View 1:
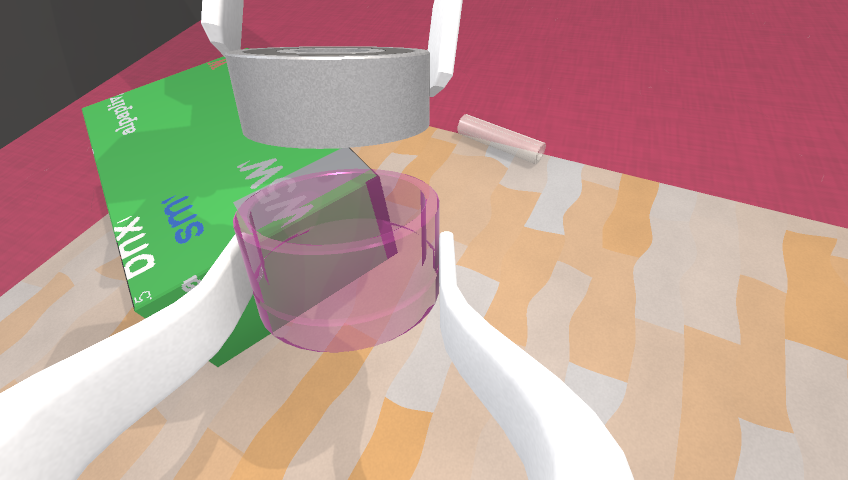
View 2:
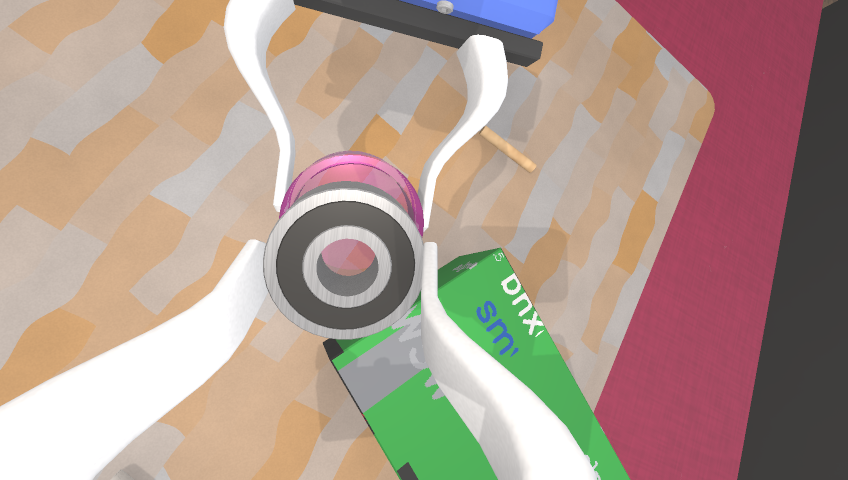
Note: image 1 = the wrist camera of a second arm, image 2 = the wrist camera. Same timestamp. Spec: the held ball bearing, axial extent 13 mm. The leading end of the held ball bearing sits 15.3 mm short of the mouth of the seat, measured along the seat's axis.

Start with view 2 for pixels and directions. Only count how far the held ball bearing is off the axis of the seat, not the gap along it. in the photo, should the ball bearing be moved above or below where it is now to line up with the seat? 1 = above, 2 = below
1
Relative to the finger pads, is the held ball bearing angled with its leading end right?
No
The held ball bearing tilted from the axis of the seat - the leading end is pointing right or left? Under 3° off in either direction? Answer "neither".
neither
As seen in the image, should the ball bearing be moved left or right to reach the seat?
Right
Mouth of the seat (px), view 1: [340, 200]
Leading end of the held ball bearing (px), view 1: [339, 123]
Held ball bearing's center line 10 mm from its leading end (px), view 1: [334, 68]
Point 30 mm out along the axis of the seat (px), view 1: [318, 41]
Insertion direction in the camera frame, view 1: [0.01, 0.88, 0.48]
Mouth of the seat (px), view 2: [354, 226]
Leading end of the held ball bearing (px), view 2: [348, 250]
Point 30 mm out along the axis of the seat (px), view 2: [356, 258]
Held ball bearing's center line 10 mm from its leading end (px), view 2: [348, 263]
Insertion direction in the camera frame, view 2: [-0.20, -0.24, 0.95]
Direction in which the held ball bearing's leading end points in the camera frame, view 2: [-0.18, -0.25, 0.95]
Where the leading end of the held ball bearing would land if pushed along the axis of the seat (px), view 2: [348, 235]
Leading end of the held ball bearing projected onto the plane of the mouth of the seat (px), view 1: [348, 195]
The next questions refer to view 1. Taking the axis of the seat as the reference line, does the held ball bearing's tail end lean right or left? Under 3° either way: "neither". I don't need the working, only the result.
neither
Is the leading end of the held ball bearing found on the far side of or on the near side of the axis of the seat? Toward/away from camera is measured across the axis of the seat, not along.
Far side
